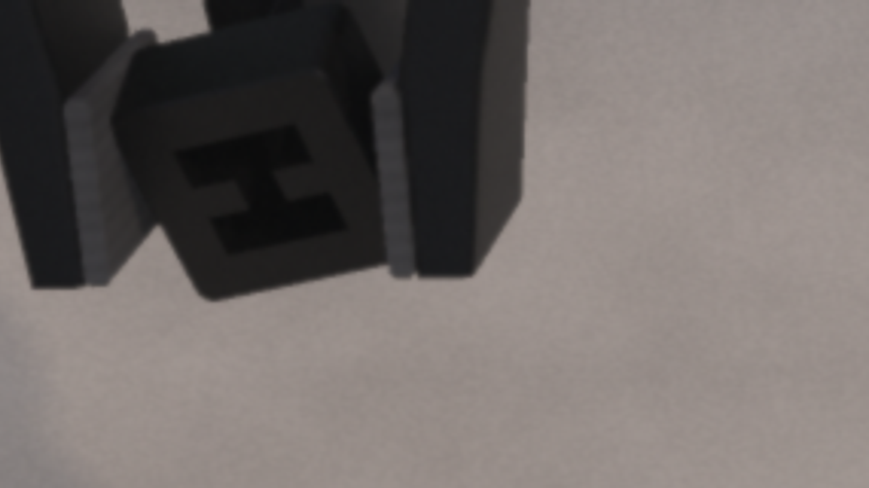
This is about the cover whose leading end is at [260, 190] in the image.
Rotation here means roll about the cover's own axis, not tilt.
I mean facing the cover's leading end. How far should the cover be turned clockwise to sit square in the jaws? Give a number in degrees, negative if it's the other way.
14
